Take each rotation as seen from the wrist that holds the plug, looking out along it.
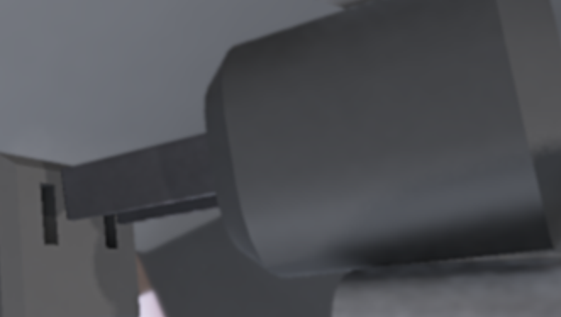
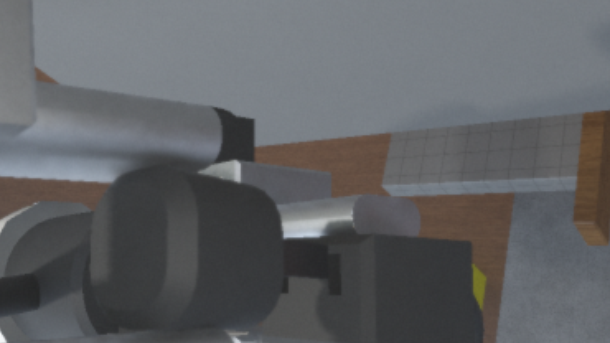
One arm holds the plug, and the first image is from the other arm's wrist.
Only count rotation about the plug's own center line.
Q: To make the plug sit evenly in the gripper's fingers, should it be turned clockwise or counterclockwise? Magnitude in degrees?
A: Counterclockwise, 3 deg
